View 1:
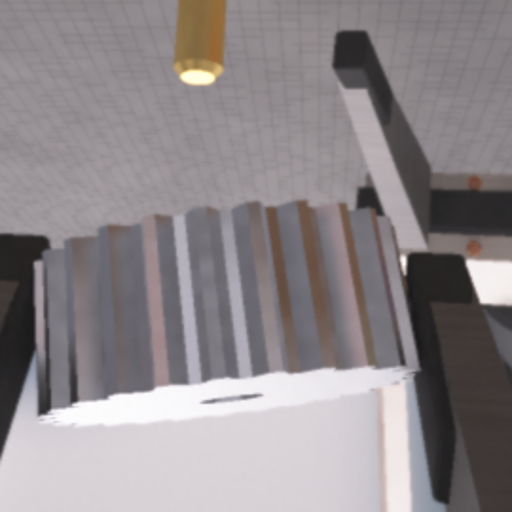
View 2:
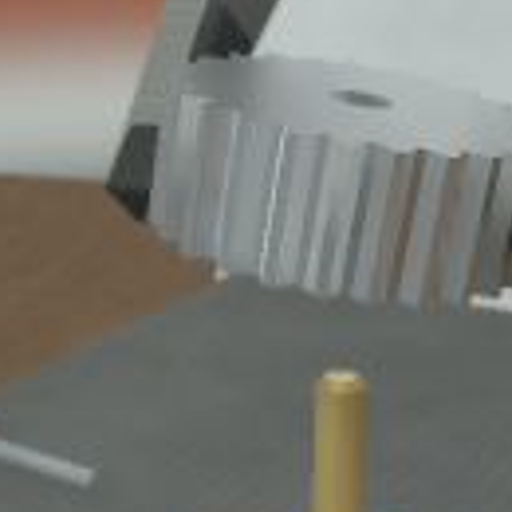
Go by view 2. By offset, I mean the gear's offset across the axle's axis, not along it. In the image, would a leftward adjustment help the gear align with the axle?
No
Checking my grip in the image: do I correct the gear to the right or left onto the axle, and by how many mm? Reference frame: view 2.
Right, 1 mm
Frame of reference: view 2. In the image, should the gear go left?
No
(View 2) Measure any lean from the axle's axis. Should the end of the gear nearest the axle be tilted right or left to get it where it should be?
right
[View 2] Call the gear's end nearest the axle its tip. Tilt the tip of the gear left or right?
Right
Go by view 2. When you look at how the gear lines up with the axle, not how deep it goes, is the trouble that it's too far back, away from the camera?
No
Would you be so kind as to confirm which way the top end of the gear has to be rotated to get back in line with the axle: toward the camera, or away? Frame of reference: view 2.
Away
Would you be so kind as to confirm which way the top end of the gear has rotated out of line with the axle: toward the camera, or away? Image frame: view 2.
Toward
